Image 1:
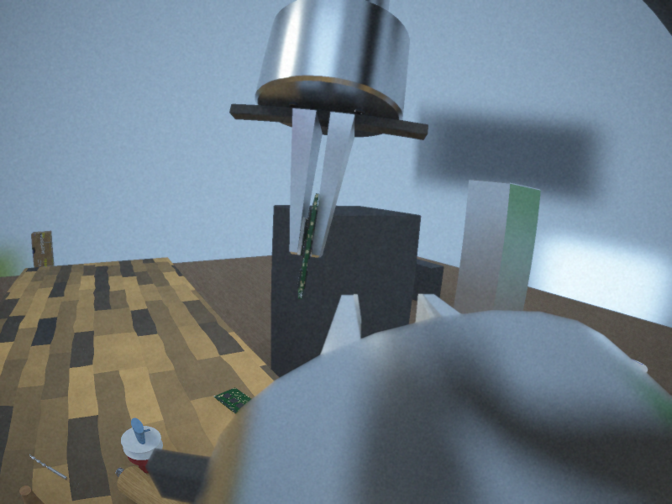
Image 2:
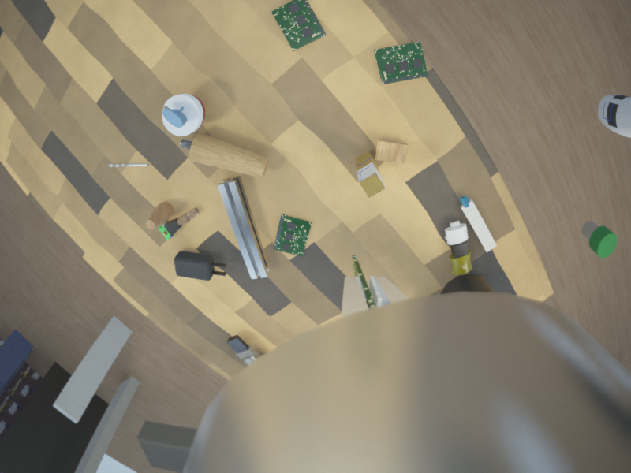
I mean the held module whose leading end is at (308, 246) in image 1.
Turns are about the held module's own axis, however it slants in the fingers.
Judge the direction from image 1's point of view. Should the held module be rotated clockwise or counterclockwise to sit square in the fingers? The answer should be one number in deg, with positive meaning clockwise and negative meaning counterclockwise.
-1
